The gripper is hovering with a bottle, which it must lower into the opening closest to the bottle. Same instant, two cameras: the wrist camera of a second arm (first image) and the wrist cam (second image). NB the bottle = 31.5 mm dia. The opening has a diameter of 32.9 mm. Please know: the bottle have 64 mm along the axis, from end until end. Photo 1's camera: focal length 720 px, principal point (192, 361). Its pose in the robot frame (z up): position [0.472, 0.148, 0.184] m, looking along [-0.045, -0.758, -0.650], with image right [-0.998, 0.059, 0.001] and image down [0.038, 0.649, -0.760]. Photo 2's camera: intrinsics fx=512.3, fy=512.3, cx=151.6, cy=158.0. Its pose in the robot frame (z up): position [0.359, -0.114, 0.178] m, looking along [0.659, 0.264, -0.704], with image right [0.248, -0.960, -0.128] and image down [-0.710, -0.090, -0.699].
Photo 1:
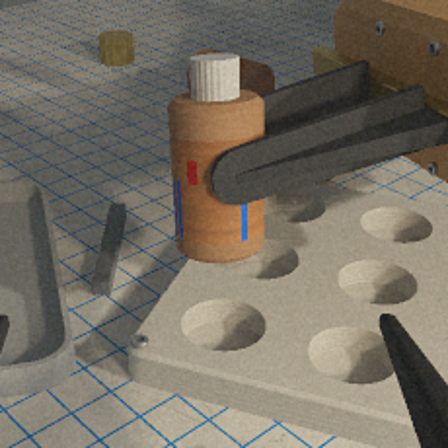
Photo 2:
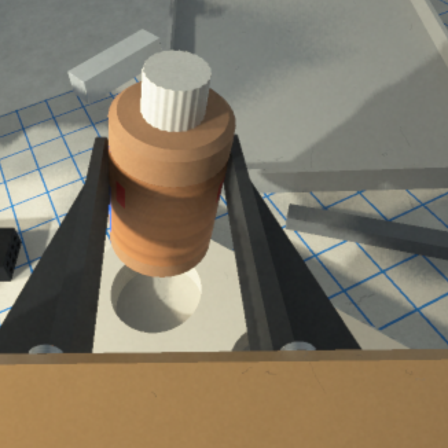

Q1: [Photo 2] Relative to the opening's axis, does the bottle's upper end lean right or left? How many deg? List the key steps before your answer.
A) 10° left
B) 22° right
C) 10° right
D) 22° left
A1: Leading end at (159, 237)
50 mm back along its center line: (172, 117)
If it were straight, that would be at (135, 118)
The difference has a component of 35.3 px right
At about 4.03 px/mm, that's 35.3 / 4.03 = 8.8 mm
Its upper end leans asin(8.8 / 50) = 10° that way, so its leading end points left
Answer: C

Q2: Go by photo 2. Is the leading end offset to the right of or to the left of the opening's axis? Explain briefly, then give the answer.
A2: Leading end at (159, 237), opening at (155, 289)
Gap along the axis ≈ 30.8 mm
Pushed straight in, it lands at (169, 287)
Its miss has a component of 14.3 px right
Scale that way ≈ 2.78 px/mm
Offset = 14.3 / 2.78 = 5.1 mm
Answer: right

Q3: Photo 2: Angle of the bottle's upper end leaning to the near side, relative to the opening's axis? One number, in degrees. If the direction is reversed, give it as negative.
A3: +2
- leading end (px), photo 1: (220, 248)
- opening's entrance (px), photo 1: (223, 323)
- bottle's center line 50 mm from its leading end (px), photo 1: (215, 104)
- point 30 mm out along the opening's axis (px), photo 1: (225, 257)
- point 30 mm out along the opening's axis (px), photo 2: (143, 240)
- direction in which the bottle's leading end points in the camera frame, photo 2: [-0.05, 0.70, 0.71]
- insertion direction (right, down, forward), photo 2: [0.13, 0.70, 0.70]
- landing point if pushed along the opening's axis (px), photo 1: (218, 316)
